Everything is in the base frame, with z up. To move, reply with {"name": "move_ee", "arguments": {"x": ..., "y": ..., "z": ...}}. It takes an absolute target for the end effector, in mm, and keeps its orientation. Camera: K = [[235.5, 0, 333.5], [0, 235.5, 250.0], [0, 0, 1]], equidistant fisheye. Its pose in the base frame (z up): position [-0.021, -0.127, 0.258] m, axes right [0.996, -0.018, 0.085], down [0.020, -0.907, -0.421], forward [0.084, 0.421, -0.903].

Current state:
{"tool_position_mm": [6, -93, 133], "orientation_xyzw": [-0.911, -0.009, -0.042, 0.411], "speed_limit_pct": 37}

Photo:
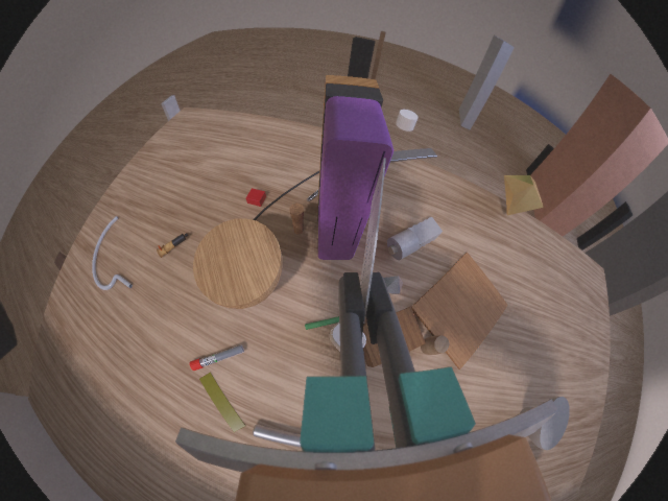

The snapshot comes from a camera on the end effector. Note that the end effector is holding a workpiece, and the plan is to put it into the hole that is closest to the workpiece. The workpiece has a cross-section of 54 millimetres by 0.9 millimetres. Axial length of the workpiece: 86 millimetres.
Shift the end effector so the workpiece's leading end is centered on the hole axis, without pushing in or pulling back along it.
{"name": "move_ee", "arguments": {"x": 6, "y": -93, "z": 127}}
